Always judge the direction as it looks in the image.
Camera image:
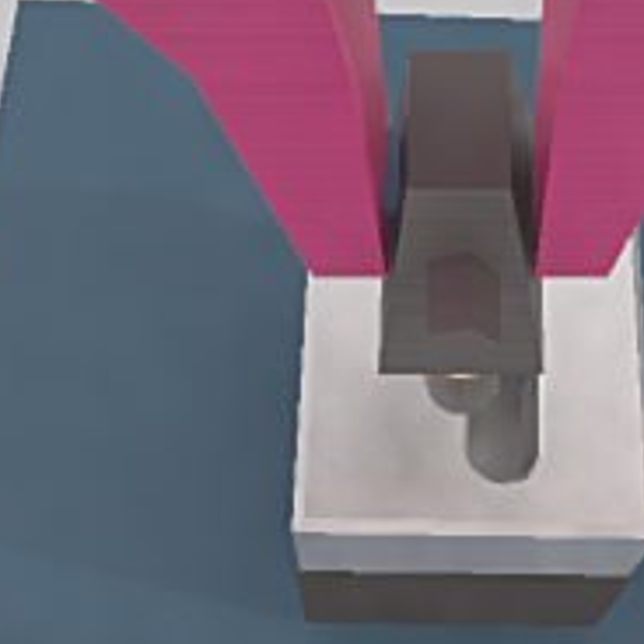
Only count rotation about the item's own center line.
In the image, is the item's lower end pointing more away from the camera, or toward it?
away
